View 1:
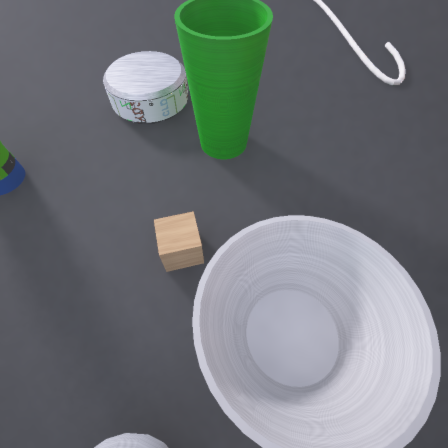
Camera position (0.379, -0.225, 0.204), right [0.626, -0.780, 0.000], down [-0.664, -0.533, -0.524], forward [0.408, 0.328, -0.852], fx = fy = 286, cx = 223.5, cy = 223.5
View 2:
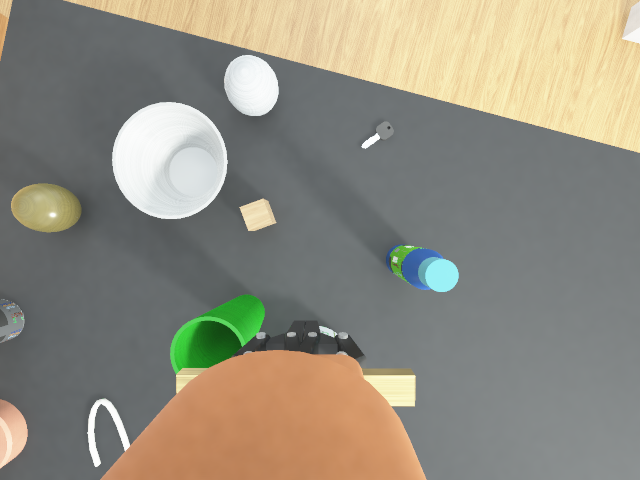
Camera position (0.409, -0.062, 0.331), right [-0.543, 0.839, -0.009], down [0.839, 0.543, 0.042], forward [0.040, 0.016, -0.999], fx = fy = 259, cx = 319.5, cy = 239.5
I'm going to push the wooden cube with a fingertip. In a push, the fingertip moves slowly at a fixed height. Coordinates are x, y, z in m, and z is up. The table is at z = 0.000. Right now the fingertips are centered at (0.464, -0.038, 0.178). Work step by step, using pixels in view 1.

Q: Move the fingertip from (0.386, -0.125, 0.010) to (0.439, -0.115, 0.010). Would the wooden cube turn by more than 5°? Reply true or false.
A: Center of mass: (179, 242)
Path: (119, 287) to (163, 228)
Looking along the push, its line passes 0.020 m left of the center of mass.
Pushing on the left turns it clockwise.
Answer: true
